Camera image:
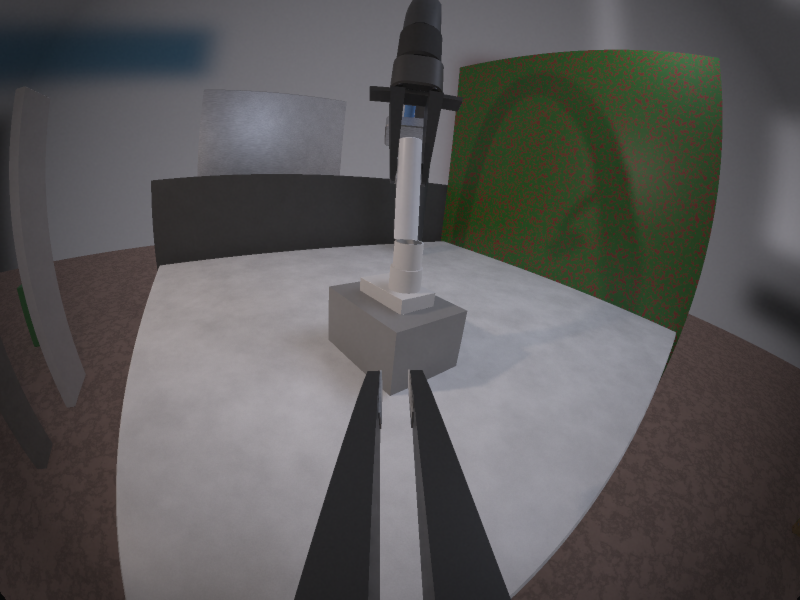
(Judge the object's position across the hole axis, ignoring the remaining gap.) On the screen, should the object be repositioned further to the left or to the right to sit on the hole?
It should be repositioned further to the right.
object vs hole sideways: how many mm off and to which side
3.7 mm, left
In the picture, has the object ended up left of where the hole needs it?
Yes
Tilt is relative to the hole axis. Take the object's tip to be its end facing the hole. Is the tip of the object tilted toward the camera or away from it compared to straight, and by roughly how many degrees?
Toward the camera, 10°
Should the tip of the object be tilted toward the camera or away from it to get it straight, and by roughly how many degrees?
Away from the camera, 10°
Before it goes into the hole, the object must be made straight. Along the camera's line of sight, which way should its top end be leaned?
Toward the camera
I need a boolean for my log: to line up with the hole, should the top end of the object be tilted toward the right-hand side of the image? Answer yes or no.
yes
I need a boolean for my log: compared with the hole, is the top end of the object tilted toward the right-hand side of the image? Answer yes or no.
no
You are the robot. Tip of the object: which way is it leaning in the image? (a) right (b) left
a
